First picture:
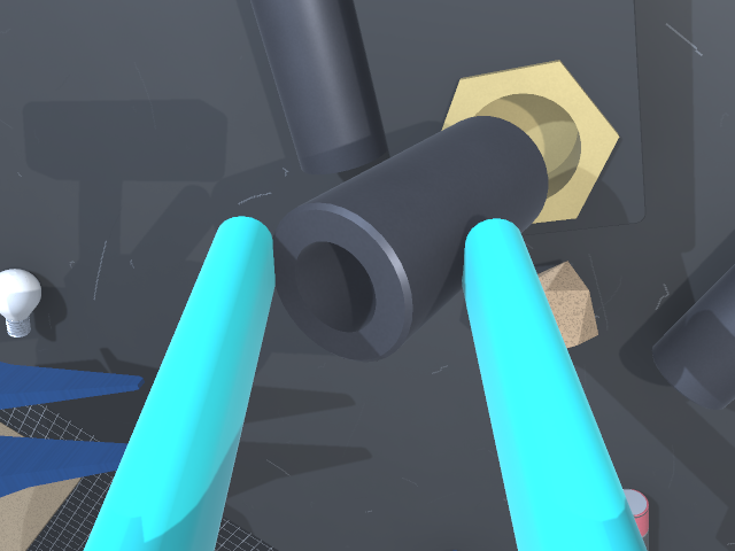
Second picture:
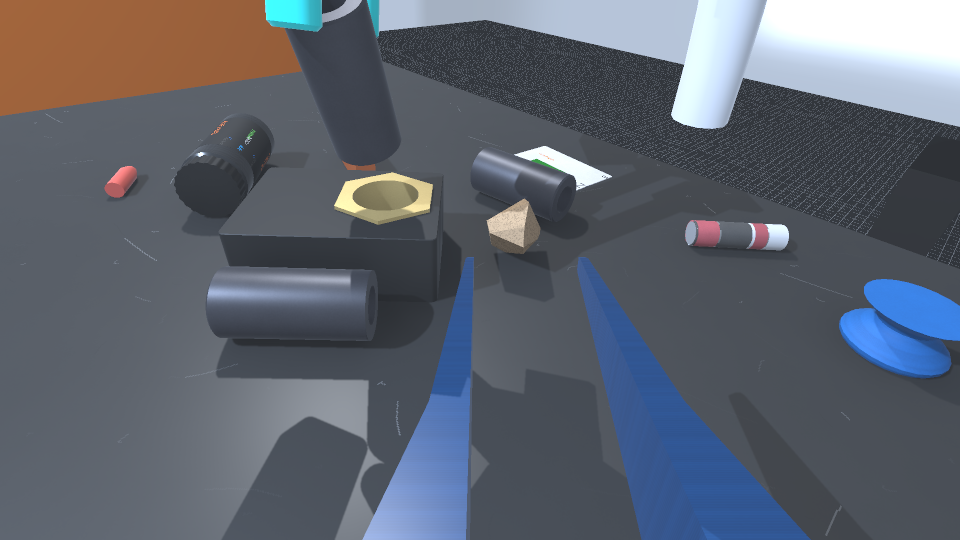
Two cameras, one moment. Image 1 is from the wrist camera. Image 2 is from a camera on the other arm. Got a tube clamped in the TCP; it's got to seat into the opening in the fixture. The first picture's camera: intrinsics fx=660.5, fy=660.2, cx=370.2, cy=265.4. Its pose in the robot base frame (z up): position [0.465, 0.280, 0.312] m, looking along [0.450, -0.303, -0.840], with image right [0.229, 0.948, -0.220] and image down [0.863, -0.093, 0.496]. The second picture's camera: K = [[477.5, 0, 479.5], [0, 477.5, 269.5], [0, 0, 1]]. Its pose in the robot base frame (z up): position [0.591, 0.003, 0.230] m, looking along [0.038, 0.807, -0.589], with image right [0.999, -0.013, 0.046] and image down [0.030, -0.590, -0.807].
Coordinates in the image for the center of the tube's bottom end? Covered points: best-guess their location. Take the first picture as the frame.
(487, 178)
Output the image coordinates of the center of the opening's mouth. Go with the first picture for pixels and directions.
(520, 151)
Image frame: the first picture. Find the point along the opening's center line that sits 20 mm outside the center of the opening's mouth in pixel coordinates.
(518, 174)
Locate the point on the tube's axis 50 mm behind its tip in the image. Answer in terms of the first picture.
(397, 242)
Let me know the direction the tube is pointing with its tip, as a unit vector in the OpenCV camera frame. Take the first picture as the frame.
[0.55, -0.40, 0.73]
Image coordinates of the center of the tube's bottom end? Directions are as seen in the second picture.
(368, 142)
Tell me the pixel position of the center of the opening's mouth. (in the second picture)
(385, 194)
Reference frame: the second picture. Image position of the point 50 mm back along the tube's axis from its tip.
(340, 57)
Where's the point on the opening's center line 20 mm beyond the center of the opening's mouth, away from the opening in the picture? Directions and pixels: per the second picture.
(383, 163)
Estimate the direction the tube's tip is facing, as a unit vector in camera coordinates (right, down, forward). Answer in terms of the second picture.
[0.06, 0.56, 0.83]
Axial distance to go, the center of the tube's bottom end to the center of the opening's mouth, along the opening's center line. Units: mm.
36 mm
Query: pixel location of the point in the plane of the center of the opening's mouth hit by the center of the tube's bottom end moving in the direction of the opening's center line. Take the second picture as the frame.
(373, 200)
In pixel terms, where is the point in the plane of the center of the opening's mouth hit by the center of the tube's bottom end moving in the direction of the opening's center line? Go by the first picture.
(494, 137)
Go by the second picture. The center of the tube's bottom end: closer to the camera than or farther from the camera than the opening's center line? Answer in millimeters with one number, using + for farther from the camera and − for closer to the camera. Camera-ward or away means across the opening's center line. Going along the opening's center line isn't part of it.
-6
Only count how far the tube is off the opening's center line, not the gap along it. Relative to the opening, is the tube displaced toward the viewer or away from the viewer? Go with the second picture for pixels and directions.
Toward the viewer
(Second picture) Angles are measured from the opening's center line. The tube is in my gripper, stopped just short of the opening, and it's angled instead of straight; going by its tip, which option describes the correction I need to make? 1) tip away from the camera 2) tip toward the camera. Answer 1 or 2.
2
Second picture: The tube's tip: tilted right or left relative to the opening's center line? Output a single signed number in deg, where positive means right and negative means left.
10
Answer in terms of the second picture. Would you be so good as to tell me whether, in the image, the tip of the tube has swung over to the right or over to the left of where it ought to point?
It has swung 10° over to the right.
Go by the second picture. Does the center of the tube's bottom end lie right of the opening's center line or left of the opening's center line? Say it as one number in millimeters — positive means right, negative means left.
-7
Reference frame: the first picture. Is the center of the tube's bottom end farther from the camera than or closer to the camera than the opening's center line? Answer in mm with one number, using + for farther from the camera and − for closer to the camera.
-4
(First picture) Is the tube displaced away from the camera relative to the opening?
No
